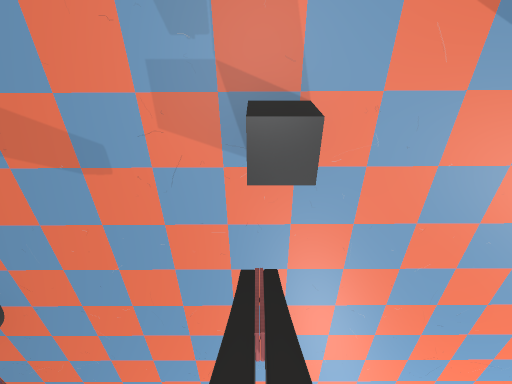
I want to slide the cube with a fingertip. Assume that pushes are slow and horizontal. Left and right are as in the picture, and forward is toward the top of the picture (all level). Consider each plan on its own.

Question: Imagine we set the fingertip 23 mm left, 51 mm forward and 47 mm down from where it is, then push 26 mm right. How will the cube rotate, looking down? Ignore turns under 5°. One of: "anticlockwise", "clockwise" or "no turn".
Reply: no turn

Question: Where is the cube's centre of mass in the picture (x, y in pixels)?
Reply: [280, 141]

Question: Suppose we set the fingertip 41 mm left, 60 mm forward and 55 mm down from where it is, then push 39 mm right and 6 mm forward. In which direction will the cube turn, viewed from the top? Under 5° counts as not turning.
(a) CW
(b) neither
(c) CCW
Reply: a

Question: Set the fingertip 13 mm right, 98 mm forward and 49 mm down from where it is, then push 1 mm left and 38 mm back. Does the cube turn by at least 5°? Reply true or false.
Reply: false

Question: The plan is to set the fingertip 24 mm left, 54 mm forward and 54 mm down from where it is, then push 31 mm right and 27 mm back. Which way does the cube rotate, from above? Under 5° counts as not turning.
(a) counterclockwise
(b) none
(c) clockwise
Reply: a
